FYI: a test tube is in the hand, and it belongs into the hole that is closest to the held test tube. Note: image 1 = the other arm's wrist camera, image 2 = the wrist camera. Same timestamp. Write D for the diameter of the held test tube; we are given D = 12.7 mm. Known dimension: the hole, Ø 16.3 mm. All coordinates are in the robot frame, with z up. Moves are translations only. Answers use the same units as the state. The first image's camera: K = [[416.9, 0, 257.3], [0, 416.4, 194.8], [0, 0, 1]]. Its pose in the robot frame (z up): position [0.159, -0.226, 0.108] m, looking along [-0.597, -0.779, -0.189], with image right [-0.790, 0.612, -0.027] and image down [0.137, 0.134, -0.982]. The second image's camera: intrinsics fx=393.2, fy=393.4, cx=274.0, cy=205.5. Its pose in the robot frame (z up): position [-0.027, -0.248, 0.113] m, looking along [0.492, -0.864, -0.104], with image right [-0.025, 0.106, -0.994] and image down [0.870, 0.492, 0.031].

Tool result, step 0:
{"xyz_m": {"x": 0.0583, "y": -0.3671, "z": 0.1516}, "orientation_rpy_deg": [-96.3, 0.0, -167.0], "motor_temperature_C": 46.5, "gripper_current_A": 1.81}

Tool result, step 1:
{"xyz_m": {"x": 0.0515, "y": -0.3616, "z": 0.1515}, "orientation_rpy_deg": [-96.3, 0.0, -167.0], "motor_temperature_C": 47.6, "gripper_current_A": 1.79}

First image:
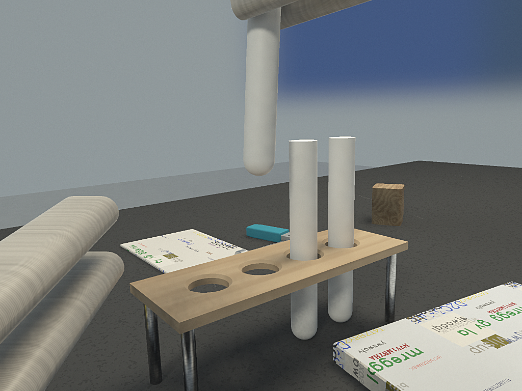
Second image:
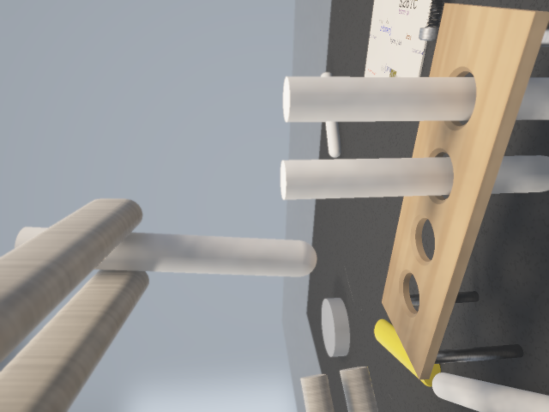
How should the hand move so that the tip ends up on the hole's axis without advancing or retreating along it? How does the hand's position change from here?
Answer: {"x": -0.0031, "y": -0.0046, "z": 0.0000}

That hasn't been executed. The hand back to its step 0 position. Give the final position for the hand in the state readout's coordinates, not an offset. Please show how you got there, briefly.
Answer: Now at {"x": 0.0515, "y": -0.3616, "z": 0.1515}
Move by {"x": 0.0068, "y": -0.0055, "z": 0.0001}
x: 0.0515 + 0.0068 = 0.0583
y: -0.3616 - 0.0055 = -0.3671
z: 0.1515 + 0.0001 = 0.1516
Final answer: {"x": 0.0583, "y": -0.3671, "z": 0.1516}

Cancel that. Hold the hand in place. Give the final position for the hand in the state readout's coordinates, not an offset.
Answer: {"x": 0.0515, "y": -0.3616, "z": 0.1515}
